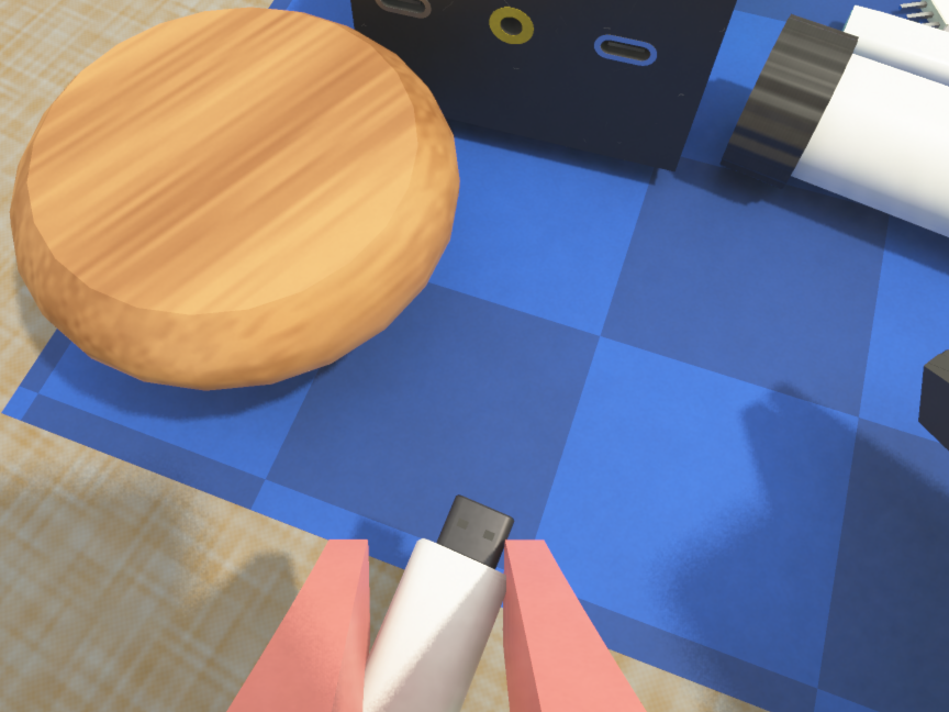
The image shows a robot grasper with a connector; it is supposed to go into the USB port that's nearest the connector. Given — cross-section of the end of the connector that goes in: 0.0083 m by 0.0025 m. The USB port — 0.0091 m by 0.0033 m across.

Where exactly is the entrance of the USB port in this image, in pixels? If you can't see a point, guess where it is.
[625, 50]

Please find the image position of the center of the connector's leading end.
[485, 506]

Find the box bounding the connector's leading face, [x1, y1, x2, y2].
[456, 493, 514, 519]

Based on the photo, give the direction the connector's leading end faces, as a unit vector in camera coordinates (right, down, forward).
[0.40, -0.87, 0.28]

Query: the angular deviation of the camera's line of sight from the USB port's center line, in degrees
43.3

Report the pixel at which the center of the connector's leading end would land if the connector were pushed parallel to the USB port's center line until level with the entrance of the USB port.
[628, 38]

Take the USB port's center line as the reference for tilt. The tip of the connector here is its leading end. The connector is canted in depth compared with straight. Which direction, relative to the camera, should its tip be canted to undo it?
Away from the camera

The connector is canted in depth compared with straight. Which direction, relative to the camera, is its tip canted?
Toward the camera

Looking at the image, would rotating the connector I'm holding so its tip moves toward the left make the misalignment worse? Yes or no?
No

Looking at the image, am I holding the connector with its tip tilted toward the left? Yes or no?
No

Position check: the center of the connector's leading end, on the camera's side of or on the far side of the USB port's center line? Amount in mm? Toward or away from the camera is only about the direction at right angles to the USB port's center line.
2.7 mm to the camera's side
